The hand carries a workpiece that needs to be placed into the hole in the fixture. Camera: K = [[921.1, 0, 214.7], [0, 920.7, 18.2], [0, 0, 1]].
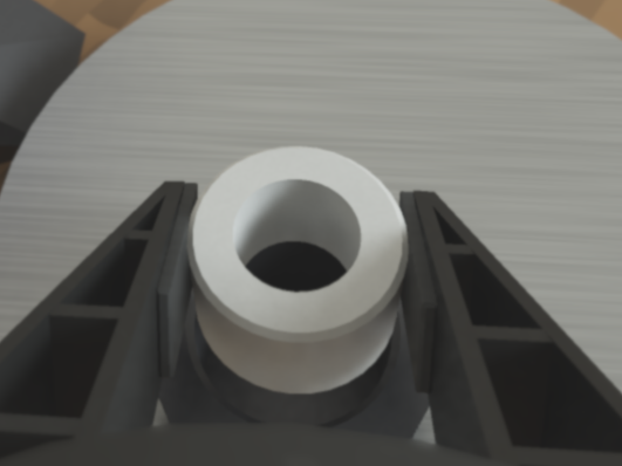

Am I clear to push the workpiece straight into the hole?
Yes. It's lined up and straight, so slide it straight in.
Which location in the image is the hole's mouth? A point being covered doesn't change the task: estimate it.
(292, 322)
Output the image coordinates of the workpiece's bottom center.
(295, 292)
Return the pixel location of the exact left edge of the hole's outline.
(194, 317)
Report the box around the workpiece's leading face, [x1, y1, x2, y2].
[195, 206, 396, 393]
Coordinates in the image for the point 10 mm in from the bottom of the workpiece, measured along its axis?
(295, 263)
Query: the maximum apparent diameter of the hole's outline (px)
199 px
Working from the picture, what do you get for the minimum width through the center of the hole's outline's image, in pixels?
187 px
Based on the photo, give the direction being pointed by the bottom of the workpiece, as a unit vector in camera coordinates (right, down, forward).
[0.05, 0.69, 0.72]
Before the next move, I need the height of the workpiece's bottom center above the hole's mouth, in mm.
11.6 mm
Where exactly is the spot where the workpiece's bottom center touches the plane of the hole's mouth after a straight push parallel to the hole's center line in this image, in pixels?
(294, 323)
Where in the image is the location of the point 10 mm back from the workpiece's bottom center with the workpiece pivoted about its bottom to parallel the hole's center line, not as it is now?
(295, 263)
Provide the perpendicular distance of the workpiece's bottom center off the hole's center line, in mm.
0.4 mm
